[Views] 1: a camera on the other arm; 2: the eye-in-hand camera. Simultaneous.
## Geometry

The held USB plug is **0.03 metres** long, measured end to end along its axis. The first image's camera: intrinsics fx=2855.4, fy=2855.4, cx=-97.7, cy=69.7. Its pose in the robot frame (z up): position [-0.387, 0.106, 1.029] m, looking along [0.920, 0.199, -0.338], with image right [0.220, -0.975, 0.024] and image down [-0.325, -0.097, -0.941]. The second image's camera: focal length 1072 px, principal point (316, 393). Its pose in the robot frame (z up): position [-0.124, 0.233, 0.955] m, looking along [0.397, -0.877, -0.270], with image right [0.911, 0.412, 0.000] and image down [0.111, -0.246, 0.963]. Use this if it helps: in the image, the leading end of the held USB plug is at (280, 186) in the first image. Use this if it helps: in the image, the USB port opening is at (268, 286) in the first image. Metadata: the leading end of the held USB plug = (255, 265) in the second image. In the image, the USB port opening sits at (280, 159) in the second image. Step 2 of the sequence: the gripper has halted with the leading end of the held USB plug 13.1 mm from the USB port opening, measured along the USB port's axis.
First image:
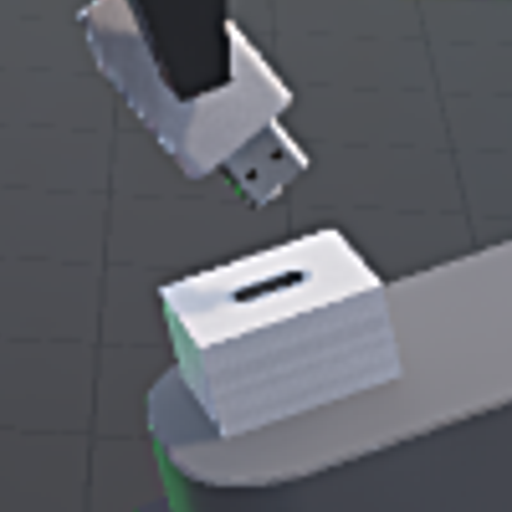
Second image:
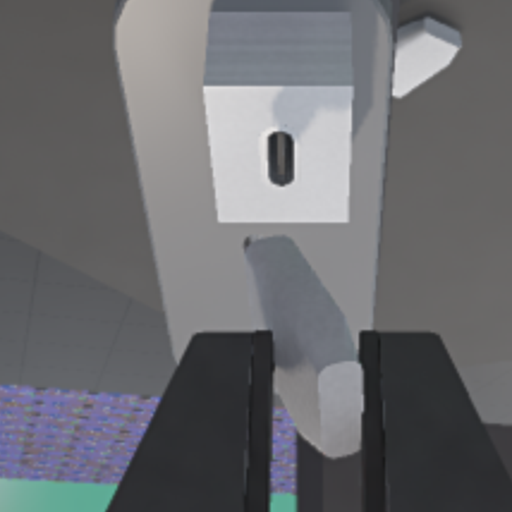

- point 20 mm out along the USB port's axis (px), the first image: (230, 135)

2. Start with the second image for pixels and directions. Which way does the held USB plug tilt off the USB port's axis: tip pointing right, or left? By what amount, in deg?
left, 17°

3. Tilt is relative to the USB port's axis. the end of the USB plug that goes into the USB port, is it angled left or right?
left
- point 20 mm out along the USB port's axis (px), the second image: (277, 294)

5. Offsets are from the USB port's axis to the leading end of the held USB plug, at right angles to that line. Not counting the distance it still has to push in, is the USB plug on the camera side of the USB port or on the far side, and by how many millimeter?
On the far side, 3.8 mm.

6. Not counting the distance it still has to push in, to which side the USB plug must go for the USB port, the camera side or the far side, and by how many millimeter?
To the camera side, 3.8 mm.

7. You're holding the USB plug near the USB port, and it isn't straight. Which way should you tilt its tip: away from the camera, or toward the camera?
toward

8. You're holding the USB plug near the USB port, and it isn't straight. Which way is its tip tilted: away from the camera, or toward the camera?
away
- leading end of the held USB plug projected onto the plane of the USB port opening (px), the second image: (259, 180)
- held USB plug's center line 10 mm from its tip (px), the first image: (225, 119)
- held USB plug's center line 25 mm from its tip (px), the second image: (325, 383)

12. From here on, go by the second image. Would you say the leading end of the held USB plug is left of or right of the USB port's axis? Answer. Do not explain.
left

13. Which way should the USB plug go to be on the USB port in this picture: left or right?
right
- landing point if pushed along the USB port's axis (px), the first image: (305, 286)
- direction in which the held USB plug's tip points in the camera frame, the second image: [-0.31, -0.54, 0.78]
